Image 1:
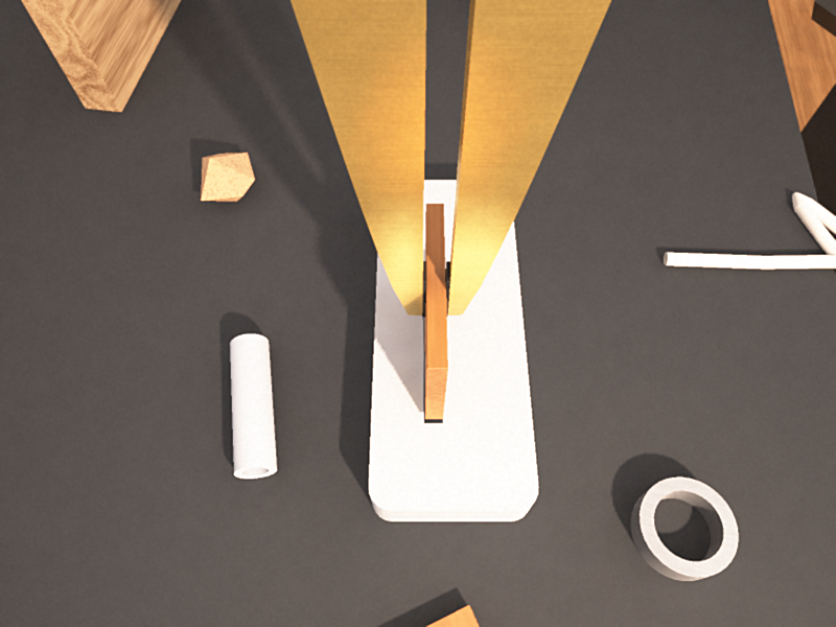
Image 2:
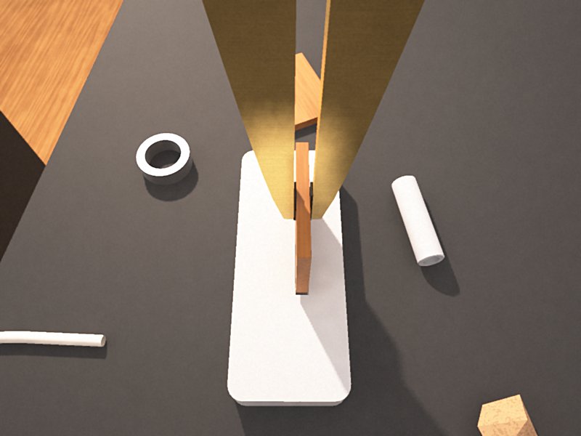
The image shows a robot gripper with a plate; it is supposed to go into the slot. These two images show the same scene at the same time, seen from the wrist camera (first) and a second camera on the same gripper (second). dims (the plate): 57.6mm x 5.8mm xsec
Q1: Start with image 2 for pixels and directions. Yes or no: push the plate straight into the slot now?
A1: Yes. It's lined up and straight, so push it straight in.
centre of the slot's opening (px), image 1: x=432, y=345
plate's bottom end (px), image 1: x=433, y=340
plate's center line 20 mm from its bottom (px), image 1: x=434, y=313
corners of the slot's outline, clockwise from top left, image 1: x=423, y=276, x=440, y=276, x=443, y=423, x=423, y=423
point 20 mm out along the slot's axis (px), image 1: x=433, y=317
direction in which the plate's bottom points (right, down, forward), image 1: [0.00, 0.49, 0.87]
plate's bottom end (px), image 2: x=301, y=238
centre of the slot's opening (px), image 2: x=301, y=240
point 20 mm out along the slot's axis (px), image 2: x=302, y=221
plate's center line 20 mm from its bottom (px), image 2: x=302, y=218
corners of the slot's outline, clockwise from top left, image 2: x=294, y=192, x=306, y=192, x=308, y=294, x=295, y=294
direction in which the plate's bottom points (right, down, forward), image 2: [0.00, 0.49, 0.87]
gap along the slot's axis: 3 mm
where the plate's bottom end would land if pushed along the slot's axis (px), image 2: x=301, y=240
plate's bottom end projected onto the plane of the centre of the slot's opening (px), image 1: x=433, y=344
